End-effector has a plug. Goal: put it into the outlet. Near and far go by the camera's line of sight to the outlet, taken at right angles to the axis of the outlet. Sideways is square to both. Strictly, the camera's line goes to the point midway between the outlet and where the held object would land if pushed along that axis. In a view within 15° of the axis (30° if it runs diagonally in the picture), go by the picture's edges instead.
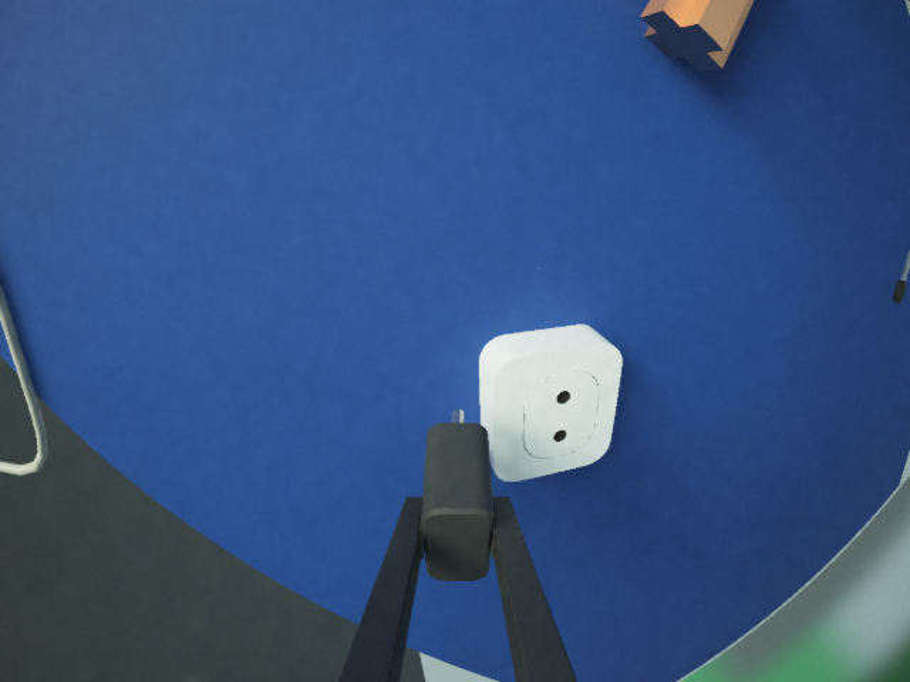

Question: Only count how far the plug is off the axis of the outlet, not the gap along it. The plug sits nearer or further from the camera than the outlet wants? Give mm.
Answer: Nearer, 24.9 mm.
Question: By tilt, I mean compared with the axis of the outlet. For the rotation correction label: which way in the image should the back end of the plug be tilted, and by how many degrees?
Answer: Right, 15.0°
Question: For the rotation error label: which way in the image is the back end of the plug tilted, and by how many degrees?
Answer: Left, 15.0°
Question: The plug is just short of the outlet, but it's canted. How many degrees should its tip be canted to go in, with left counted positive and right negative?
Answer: +15.0°
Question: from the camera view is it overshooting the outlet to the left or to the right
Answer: to the left
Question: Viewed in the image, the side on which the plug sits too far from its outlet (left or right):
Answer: Left
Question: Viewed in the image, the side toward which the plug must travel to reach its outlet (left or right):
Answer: Right
